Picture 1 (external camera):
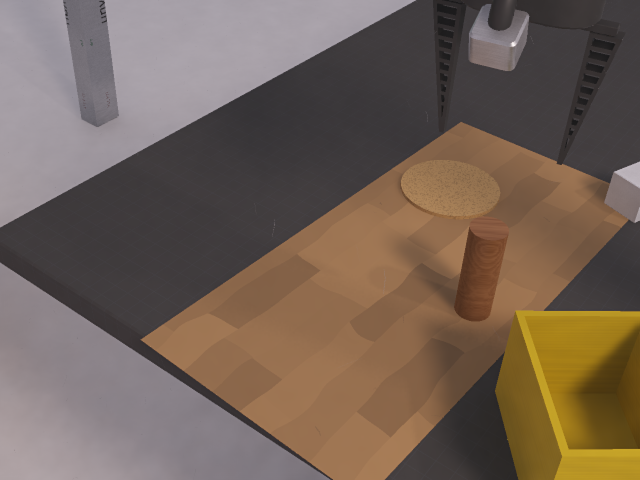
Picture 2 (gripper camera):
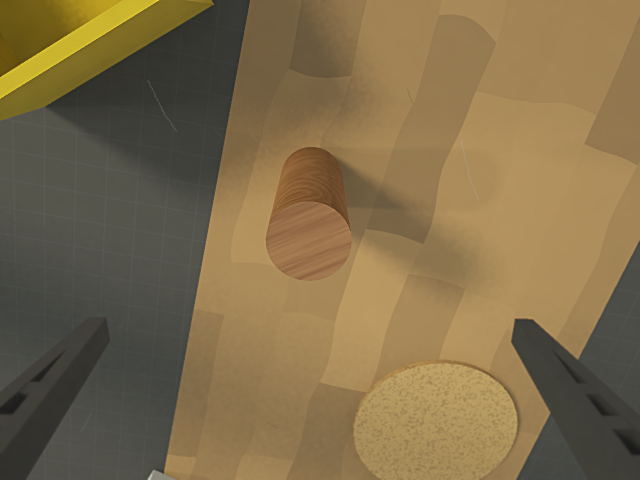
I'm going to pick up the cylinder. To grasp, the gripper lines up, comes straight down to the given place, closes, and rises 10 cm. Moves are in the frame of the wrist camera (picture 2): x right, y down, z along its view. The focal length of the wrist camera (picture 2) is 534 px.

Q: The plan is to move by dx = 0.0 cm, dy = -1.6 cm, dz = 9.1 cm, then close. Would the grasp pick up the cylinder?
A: Yes
